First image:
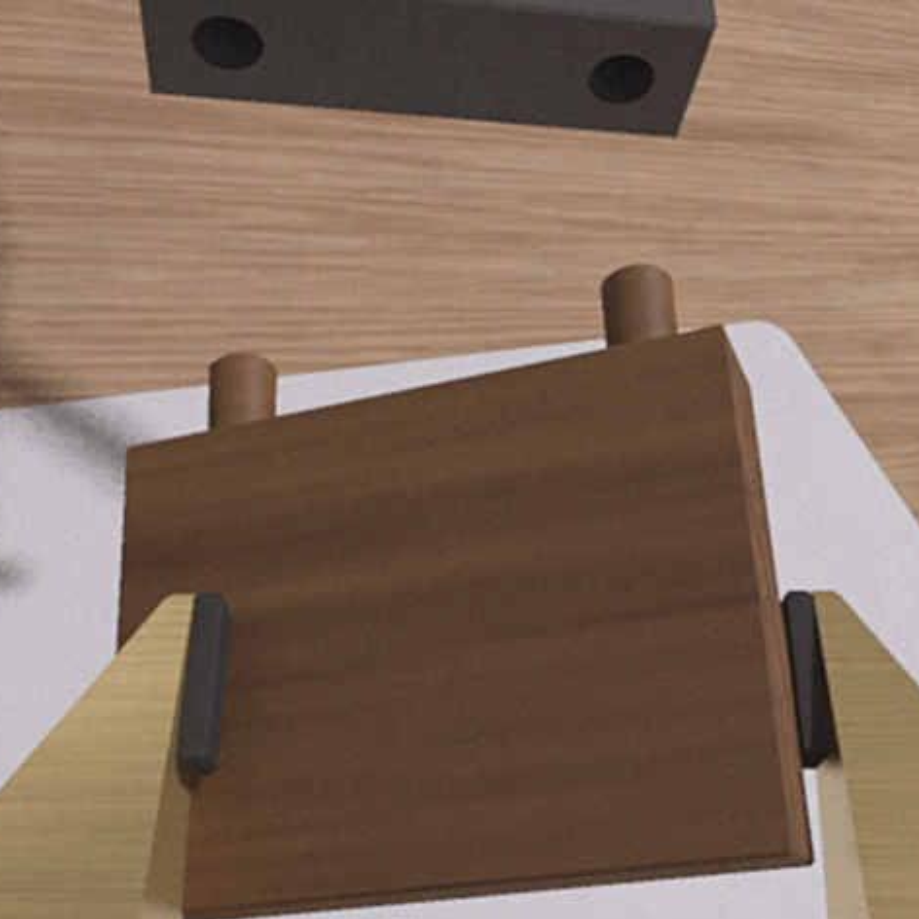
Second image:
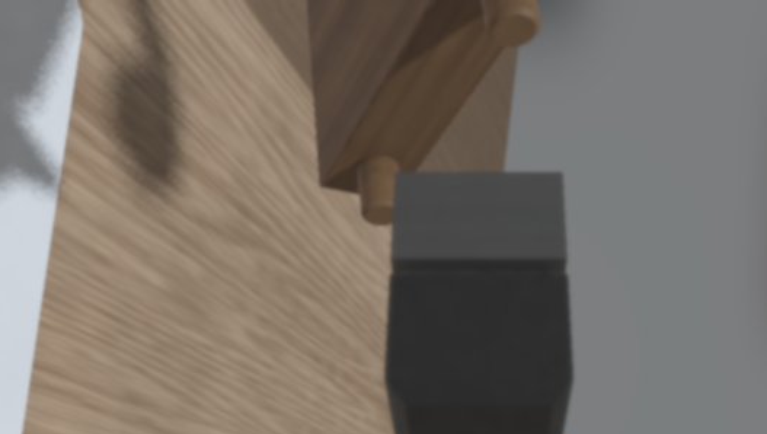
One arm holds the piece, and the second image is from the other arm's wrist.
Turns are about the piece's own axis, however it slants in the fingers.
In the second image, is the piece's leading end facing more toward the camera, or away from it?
Toward
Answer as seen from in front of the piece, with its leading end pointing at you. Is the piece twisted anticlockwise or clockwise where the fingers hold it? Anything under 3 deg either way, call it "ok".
Clockwise
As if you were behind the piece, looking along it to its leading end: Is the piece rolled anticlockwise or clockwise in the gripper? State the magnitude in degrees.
Anticlockwise, 20 deg
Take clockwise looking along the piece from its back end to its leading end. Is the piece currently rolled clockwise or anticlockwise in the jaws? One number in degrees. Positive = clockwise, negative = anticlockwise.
-20
